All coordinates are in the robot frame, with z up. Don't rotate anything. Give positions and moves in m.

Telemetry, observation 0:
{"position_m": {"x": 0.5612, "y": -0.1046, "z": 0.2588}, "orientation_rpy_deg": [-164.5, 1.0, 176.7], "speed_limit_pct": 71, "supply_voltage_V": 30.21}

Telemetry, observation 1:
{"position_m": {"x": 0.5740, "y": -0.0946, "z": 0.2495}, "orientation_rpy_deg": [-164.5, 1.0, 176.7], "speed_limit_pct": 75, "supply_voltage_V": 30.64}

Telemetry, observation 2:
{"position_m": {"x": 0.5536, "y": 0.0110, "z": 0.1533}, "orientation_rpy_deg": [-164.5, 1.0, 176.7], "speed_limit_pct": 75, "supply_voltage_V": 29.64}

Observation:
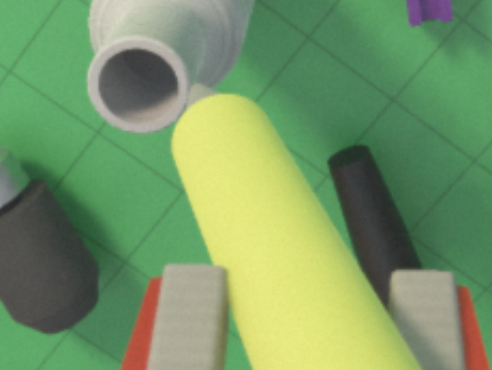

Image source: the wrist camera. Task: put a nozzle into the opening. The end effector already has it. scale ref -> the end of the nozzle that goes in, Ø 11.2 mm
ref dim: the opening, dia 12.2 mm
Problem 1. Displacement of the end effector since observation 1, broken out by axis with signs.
{"x": -0.0204, "y": 0.1056, "z": -0.0962}
